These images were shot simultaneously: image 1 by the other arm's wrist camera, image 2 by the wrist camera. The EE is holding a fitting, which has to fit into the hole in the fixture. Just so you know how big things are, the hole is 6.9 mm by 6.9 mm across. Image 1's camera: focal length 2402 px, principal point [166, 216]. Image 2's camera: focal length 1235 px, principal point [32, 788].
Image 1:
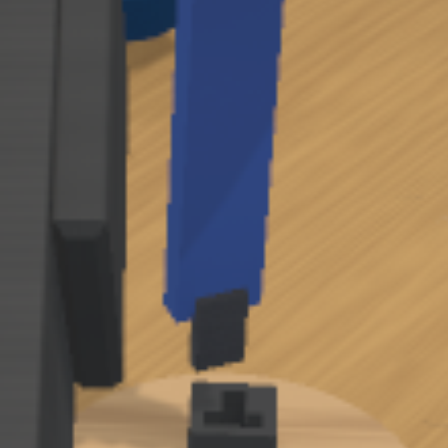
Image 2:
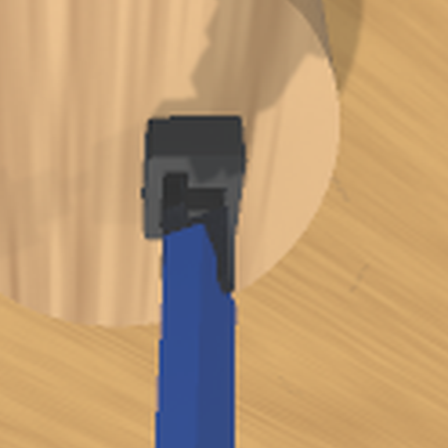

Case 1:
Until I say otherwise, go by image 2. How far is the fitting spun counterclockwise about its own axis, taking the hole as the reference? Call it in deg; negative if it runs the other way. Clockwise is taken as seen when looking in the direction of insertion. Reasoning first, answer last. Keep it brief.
Across its leading end, its midline runs from [174, 232] to [231, 213]
Matched to the hole, that would run from [172, 221] to [233, 224]
So it's rolled about 24° counterclockwise
Answer: +24
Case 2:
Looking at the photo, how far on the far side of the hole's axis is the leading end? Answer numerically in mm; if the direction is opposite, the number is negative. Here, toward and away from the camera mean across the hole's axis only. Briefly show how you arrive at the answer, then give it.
Image 2: leading end at [202, 223], hole at [193, 199]
Image 1: leading end at [209, 351], hole at [233, 408]
Let g be the gap along the axis, d the offset away from image 2's camera, and s the offset to the right in image 2
s ≈ 0.8 mm
In image 2 it looks 2.3 mm out along the axis: 0.61 g + 0.79 d = 2.3
In image 1 it looks -3.3 mm across the axis (right is positive): 0.98 d - 0.2 s = -3.3
Solving: g = 7.9 mm, d = -3.2 mm
Answer: -3.2
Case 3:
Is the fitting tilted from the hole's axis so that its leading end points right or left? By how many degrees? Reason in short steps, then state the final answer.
Leading end at [202, 223]
20 mm back along its center line: [198, 365]
If it were straight, that would be at [214, 365]
The difference has a component of 15.6 px left
At about 10.65 px/mm, that's 15.6 / 10.65 = 1.5 mm
Its back end leans asin(1.5 / 20) = 4° that way, so its leading end points right
Answer: right, 4°
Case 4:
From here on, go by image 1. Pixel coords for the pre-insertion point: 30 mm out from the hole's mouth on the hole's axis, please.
[248, 192]
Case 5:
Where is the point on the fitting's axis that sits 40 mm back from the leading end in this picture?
[227, 62]
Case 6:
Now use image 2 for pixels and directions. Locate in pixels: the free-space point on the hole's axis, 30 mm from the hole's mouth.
[209, 407]
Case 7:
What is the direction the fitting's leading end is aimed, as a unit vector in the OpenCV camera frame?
[0.08, -0.89, 0.45]
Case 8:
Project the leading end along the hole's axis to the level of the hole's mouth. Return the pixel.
[198, 172]
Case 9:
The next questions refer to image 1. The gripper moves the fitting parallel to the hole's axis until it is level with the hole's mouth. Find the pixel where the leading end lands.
[206, 406]
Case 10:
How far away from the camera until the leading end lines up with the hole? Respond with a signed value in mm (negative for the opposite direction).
-0.1
